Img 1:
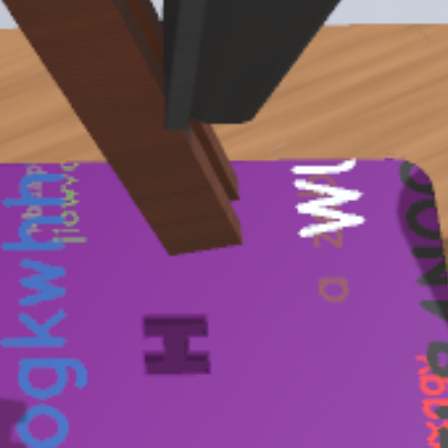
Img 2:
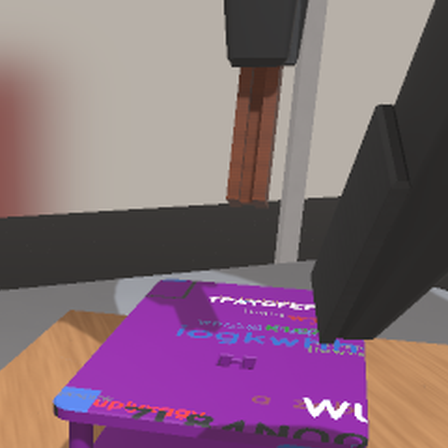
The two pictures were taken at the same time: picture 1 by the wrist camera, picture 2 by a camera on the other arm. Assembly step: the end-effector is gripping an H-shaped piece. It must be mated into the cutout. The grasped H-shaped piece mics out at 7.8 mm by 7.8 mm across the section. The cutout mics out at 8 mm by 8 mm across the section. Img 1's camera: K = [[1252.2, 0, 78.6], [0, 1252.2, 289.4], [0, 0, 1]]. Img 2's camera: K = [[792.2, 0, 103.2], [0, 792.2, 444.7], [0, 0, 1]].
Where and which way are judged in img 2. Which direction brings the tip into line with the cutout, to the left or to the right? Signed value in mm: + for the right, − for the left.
+0.8
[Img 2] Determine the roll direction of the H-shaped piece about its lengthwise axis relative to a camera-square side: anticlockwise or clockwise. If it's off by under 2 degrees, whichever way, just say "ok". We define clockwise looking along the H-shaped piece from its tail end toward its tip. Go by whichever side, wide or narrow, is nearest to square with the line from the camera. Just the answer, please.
Clockwise
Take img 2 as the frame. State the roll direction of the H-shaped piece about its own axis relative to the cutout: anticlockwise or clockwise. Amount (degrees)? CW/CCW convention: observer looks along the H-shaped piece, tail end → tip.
Clockwise, 0.8 degrees
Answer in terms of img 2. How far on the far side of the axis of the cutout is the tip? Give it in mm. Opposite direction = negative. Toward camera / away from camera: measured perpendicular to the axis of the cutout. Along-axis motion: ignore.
-0.5
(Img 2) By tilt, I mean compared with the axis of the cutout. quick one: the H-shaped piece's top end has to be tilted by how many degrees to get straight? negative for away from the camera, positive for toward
+19.9°
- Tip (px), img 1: (203, 217)
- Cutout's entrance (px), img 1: (175, 344)
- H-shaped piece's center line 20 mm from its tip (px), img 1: (148, 119)
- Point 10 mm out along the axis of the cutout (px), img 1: (181, 311)
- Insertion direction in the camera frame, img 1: [0.00, 0.44, 0.90]
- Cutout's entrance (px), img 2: (236, 361)
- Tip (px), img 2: (247, 203)
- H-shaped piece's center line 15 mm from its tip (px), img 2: (255, 128)
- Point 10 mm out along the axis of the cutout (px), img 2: (240, 318)
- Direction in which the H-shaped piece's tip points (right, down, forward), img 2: [-0.09, 0.99, 0.11]
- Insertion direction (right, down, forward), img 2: [-0.01, 0.90, 0.44]
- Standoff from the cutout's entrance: 34.6 mm
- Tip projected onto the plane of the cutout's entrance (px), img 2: (233, 361)
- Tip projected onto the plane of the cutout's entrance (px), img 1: (180, 349)
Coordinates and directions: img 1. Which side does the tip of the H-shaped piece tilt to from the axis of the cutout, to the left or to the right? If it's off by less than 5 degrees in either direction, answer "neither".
Right
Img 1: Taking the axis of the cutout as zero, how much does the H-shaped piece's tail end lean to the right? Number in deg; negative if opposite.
-19.3
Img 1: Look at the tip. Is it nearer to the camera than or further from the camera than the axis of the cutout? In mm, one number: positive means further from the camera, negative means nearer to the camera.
-0.6
